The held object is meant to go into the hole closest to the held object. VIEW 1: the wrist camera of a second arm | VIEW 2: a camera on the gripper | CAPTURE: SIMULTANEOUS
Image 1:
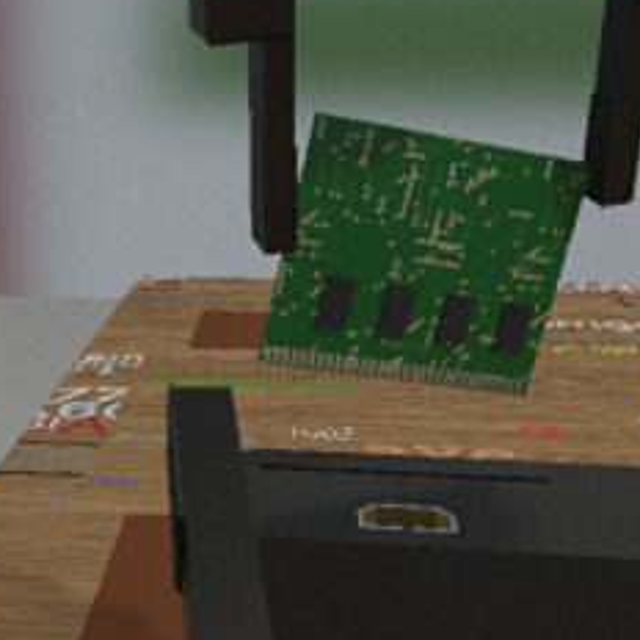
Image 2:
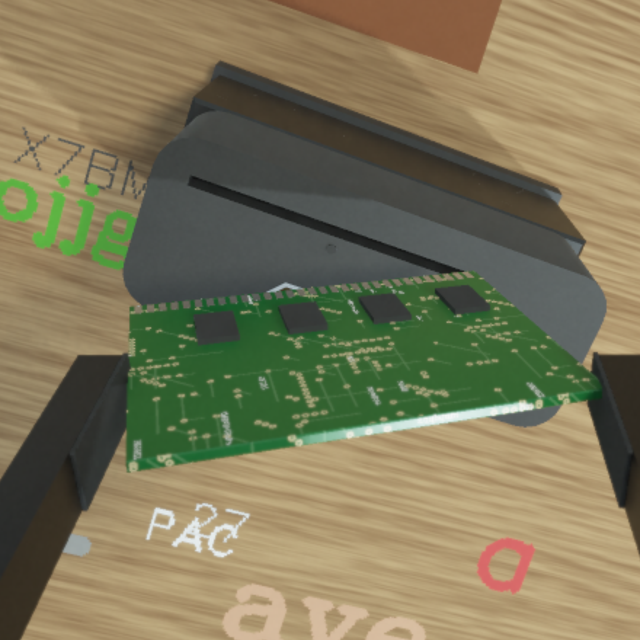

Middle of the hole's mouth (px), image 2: (337, 232)
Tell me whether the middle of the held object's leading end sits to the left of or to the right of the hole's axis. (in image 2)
Left
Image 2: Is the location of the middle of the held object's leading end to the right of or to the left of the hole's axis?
Left
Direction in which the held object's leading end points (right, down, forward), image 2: [-0.30, -0.30, 0.90]
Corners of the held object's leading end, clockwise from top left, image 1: (261, 361), (516, 393), (520, 395), (264, 363)
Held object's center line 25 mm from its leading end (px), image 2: (340, 343)
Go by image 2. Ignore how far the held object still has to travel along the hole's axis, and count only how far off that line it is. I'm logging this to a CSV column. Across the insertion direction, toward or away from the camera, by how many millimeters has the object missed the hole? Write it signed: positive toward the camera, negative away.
-3.9
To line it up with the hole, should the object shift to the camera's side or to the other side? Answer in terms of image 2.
the camera's side
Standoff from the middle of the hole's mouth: 25.1 mm
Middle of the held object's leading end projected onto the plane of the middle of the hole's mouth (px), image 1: (390, 482)
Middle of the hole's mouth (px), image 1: (401, 473)
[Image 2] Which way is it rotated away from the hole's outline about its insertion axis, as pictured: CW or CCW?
CCW
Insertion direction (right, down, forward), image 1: [0.03, 0.95, 0.31]
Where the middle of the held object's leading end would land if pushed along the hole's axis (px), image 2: (318, 247)
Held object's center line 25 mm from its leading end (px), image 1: (424, 268)
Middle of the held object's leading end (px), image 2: (311, 291)
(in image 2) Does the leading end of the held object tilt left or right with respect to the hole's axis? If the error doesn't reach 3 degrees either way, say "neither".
Left
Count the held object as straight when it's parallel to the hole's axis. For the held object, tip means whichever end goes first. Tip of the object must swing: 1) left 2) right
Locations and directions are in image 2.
2
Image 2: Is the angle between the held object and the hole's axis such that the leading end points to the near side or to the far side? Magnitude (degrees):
3.5 degrees to the far side
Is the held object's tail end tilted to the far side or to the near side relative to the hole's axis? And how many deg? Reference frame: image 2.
3.5 degrees to the near side
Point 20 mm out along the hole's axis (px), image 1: (405, 392)
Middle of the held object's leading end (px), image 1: (394, 378)
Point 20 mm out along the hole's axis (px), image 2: (334, 264)
